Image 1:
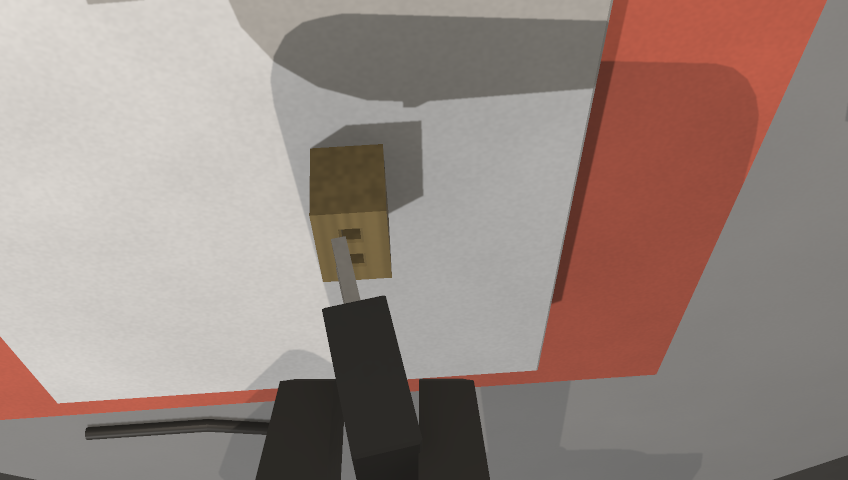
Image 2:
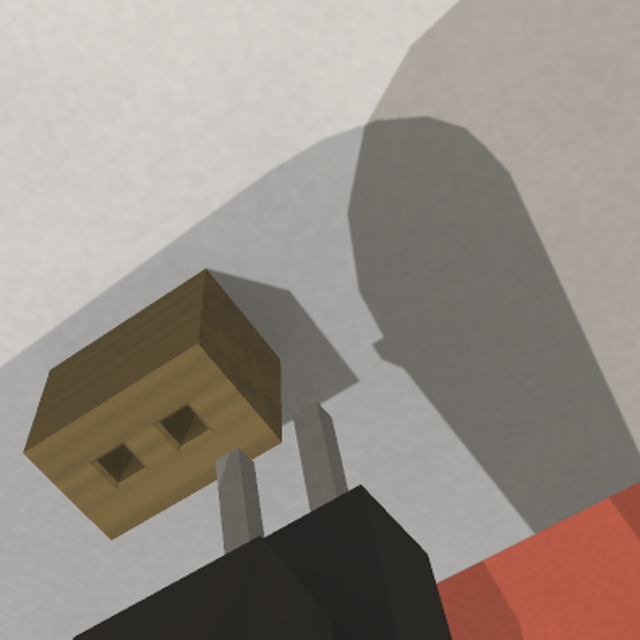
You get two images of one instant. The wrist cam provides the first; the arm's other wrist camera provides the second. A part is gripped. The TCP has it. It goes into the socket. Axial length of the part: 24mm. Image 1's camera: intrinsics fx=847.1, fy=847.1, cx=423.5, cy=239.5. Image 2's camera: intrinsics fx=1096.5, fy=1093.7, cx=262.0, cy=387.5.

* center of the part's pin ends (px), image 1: x=341, y=256
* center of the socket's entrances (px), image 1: x=352, y=248
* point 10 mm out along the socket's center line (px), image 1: x=354, y=320
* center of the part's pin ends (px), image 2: x=273, y=439
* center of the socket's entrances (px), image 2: x=152, y=447
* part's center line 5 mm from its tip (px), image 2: x=283, y=506
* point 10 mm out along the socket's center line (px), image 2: x=135, y=552
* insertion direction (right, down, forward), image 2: [0.00, -0.53, 0.85]
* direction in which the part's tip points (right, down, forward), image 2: [-0.10, -0.64, 0.76]
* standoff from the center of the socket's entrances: 8 mm
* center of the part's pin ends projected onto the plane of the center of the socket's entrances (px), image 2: x=272, y=365
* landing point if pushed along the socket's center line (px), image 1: x=340, y=198
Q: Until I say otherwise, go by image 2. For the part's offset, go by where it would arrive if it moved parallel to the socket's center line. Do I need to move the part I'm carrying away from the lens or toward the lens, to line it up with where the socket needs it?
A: I need to move it away from the lens.
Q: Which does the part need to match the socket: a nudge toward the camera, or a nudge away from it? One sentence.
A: It needs a nudge away from the camera.
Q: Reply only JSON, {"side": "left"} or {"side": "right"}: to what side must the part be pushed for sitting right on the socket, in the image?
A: {"side": "left"}
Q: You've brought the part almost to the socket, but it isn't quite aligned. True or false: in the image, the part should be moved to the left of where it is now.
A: True
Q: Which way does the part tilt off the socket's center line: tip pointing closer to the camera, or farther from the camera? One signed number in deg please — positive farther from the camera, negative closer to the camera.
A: -7
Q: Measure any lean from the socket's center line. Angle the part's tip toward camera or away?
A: away
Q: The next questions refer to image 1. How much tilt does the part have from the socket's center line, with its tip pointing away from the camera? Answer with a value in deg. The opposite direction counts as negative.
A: 1
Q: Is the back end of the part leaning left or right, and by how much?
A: Right, 10°
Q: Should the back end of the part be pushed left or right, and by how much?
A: Left, 10°
